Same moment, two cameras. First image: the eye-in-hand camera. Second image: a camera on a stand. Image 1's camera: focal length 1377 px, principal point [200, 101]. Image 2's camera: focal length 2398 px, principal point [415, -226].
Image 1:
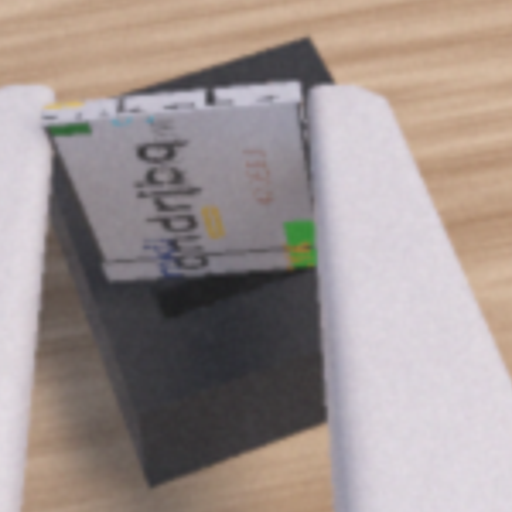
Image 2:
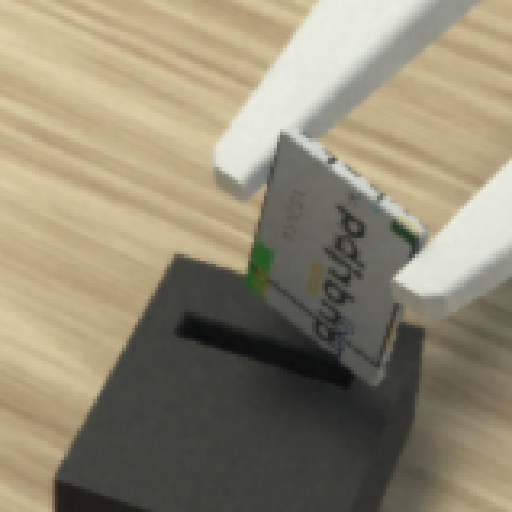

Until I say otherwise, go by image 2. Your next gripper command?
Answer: Swing the held memory card's tail end 7 deg left, pivoting on its bottom. Roll it 20 deg counterclockwise, as seen from its tail end. Move the held memory card 6.1 mm left and 1.0 mm farther from the camera. Then guide it straight in.
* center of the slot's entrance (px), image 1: [264, 267]
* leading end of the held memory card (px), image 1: [216, 265]
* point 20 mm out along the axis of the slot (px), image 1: [265, 167]
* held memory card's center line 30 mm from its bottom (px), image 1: [172, 113]
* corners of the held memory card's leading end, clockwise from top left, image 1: [110, 264], [324, 248], [325, 265], [109, 281]
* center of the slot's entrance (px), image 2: [266, 350]
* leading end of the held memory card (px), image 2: [312, 331]
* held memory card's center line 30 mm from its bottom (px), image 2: [351, 187]
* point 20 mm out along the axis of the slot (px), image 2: [273, 252]
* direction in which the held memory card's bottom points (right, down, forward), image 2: [-0.20, 0.77, 0.61]
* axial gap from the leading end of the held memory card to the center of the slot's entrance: 5.7 mm
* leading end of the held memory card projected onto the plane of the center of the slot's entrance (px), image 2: [310, 358]
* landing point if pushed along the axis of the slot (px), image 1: [217, 291]
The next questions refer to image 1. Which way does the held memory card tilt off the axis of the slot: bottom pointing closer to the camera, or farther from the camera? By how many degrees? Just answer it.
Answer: farther, 3 deg
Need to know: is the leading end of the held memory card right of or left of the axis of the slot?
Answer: left
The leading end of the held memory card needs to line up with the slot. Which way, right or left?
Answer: right
